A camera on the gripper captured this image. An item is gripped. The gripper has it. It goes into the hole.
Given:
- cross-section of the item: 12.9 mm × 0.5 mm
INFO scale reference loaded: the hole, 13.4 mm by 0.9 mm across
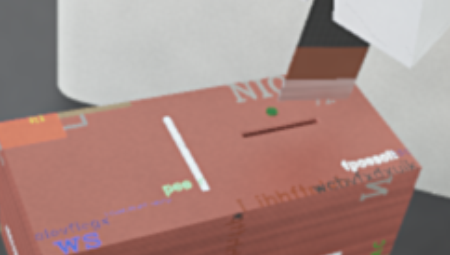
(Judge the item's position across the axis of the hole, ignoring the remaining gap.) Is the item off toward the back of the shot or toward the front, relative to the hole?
Toward the back
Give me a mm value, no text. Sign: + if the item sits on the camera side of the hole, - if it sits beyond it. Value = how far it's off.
-2.8
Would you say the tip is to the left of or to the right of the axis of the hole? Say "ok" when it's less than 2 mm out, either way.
right
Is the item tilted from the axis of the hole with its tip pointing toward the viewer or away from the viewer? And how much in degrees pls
toward, 5 degrees
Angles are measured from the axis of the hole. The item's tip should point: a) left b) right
b
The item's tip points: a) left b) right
a
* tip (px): (313, 99)
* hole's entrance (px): (281, 126)
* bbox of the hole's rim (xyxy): [241, 117, 319, 136]
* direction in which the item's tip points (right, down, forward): [-0.30, 0.76, 0.57]
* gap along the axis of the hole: 4.7 mm
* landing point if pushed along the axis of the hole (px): (307, 121)
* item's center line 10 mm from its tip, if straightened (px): (326, 48)
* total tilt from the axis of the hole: 8 degrees
